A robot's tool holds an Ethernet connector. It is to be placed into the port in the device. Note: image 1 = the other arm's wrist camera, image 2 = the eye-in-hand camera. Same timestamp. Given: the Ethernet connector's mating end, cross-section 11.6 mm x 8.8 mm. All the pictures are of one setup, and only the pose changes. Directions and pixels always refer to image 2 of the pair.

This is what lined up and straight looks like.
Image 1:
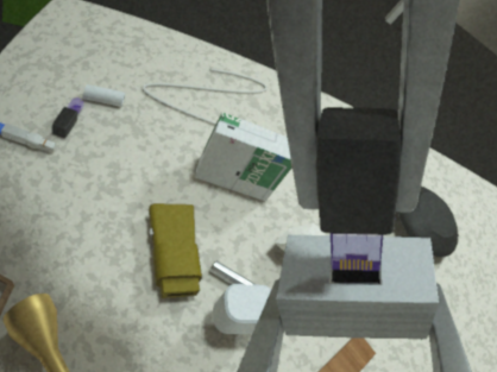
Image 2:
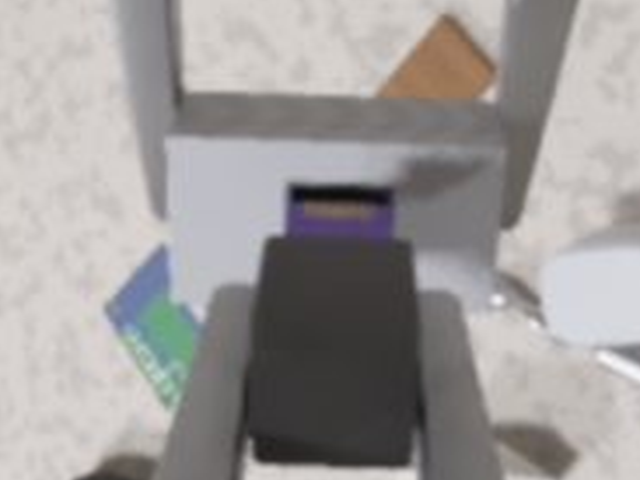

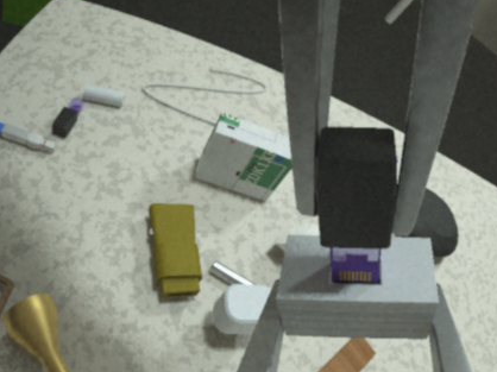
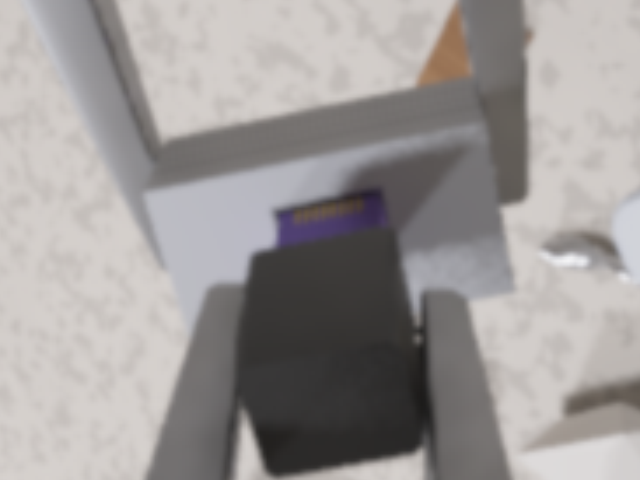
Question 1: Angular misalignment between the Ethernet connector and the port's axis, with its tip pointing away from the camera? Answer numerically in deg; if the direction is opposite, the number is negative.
0
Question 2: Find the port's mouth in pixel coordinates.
(333, 228)

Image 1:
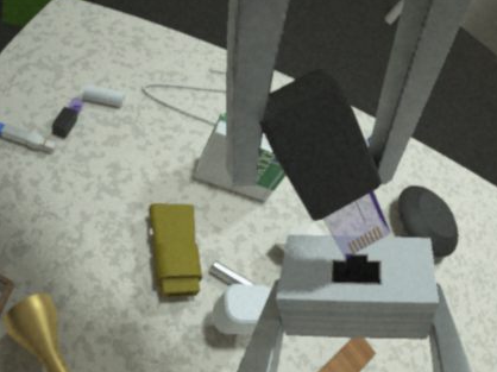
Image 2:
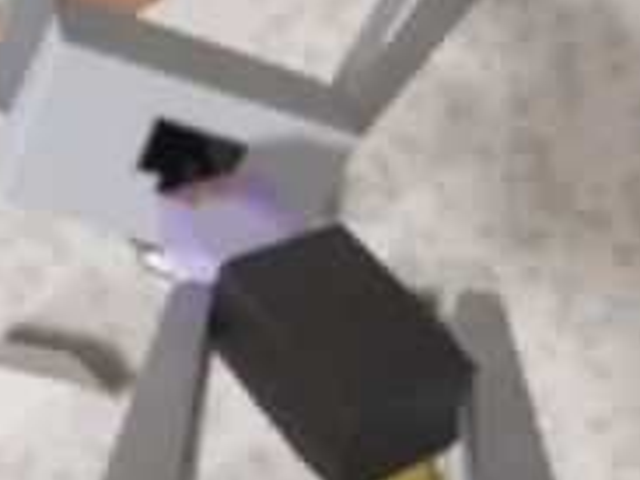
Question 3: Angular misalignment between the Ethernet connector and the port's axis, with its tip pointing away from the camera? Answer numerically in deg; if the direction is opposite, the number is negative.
-13
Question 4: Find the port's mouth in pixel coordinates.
(192, 157)
